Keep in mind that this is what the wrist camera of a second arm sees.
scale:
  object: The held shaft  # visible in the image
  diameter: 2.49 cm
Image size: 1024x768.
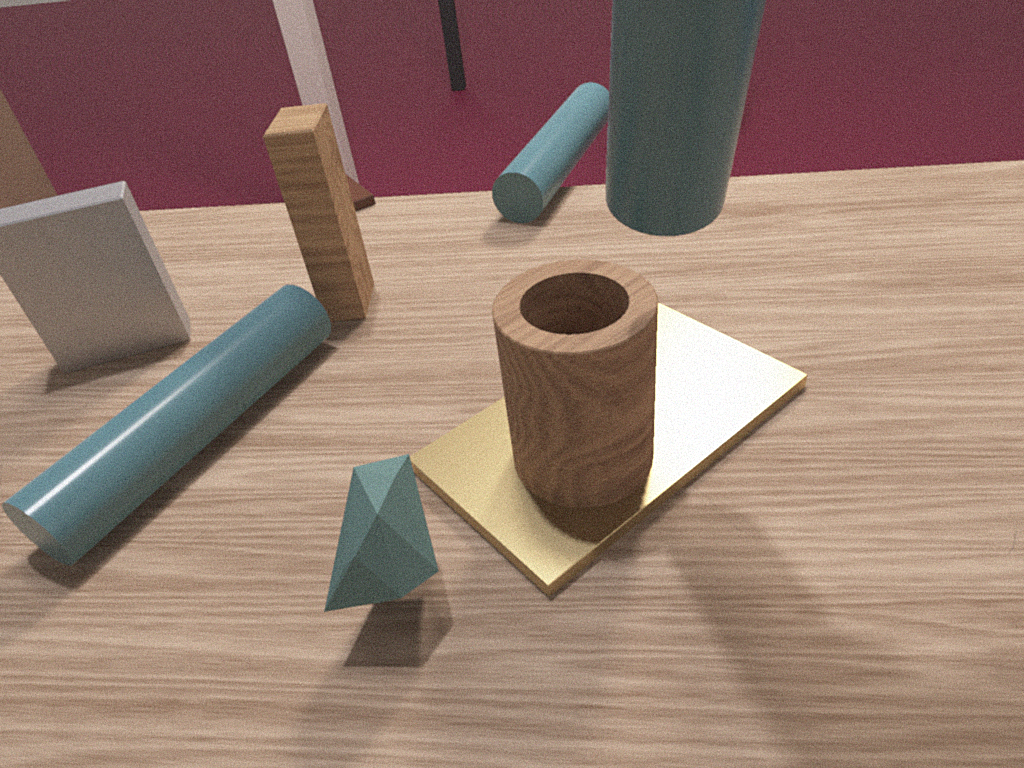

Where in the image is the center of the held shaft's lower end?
(664, 195)

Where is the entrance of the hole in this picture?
(574, 301)

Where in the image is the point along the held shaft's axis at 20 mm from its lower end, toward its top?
(674, 112)

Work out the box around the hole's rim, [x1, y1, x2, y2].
[519, 272, 629, 334]

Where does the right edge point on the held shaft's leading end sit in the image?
(724, 194)

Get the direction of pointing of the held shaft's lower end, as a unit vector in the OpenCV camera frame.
[0.07, 0.58, 0.81]

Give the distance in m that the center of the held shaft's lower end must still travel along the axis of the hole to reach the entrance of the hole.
0.0304 m

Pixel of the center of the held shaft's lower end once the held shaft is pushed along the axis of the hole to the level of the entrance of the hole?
(660, 313)

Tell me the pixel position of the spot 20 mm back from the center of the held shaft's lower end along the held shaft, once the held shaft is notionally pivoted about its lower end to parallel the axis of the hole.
(667, 100)

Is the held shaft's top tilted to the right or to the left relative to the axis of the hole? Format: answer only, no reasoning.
right

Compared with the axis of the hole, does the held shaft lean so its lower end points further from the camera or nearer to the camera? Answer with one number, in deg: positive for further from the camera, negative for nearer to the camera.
+14.0

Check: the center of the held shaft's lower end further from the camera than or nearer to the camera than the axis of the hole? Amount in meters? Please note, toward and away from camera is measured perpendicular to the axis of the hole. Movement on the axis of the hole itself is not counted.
0.0062 m nearer

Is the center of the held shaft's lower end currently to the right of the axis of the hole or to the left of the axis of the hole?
right

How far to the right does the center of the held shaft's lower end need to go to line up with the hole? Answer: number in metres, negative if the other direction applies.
-0.0208

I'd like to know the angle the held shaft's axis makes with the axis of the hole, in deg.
14.3
